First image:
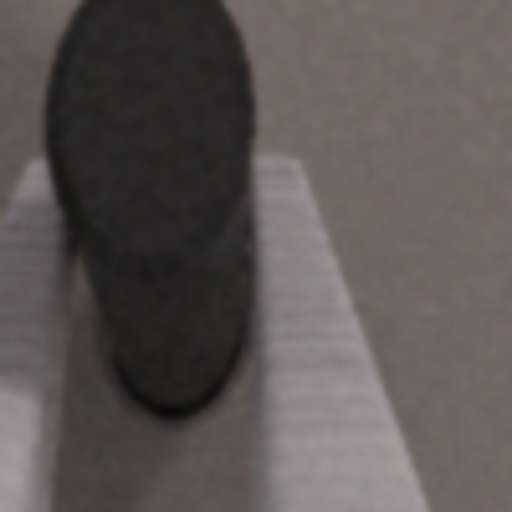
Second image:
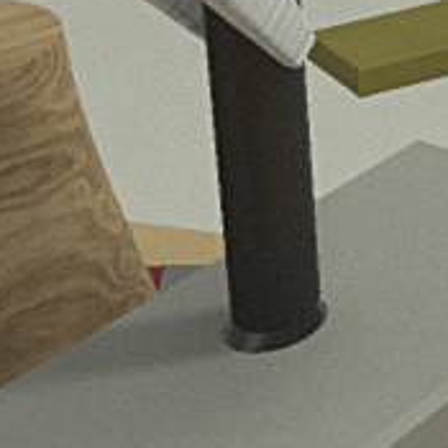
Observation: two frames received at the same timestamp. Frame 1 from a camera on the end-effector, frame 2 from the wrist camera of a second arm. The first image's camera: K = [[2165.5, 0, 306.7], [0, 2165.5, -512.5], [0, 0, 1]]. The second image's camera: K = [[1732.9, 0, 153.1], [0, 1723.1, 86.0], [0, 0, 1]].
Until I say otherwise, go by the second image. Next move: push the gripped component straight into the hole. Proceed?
Yes. It's lined up and straight, so guide it straight in.
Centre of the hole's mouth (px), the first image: (175, 308)
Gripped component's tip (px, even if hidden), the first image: (175, 300)
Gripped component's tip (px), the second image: (276, 310)
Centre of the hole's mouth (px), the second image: (275, 322)
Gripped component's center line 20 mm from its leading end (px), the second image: (266, 191)
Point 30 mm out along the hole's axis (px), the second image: (260, 142)
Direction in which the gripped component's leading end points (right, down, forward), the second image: [0.10, 0.91, 0.39]
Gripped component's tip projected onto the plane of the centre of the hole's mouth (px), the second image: (277, 321)
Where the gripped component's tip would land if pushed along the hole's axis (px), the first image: (176, 303)
